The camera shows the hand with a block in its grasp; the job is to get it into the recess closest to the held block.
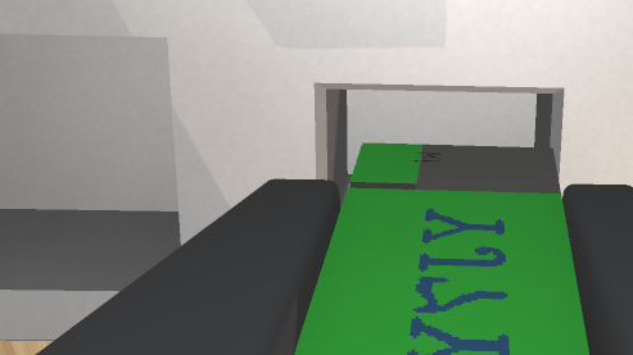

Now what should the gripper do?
Shift the block 3.3 mm away from the viewer. Then slide it straight in.

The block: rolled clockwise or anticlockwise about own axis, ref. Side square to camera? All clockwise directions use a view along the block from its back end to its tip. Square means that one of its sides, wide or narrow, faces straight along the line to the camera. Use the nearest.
anticlockwise

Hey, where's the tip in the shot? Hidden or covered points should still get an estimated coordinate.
[456, 198]

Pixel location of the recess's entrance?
[438, 174]

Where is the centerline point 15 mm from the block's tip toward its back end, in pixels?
[450, 287]

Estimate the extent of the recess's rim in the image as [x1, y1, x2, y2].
[324, 92, 553, 251]

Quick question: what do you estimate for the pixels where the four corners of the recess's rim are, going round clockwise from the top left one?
[324, 92], [553, 97], [545, 251], [327, 248]

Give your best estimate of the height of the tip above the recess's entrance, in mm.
11.7 mm

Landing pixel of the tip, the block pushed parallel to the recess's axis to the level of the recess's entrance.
[457, 147]

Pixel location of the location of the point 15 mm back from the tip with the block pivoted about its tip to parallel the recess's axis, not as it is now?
[455, 287]
